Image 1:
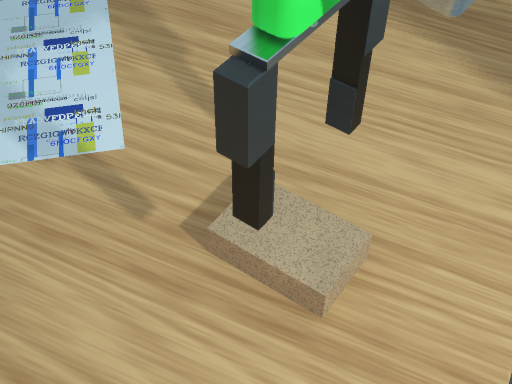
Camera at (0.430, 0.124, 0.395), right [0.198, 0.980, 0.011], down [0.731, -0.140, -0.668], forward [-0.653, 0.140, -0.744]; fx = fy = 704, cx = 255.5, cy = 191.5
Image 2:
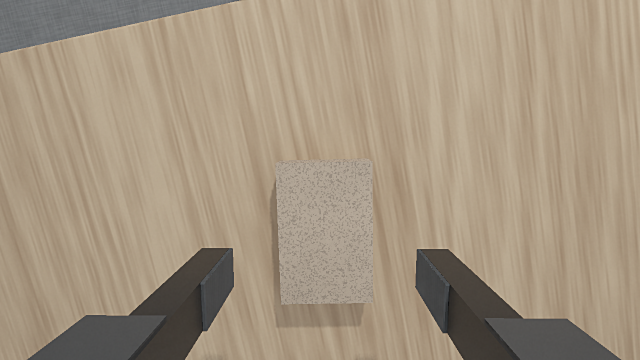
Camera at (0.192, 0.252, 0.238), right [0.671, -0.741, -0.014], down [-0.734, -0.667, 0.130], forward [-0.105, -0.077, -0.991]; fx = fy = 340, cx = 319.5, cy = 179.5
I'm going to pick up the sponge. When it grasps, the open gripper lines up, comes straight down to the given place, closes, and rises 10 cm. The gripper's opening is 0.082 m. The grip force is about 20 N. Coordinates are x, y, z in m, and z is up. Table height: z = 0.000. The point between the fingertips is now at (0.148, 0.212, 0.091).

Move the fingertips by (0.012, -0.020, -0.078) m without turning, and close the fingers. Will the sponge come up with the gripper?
No.
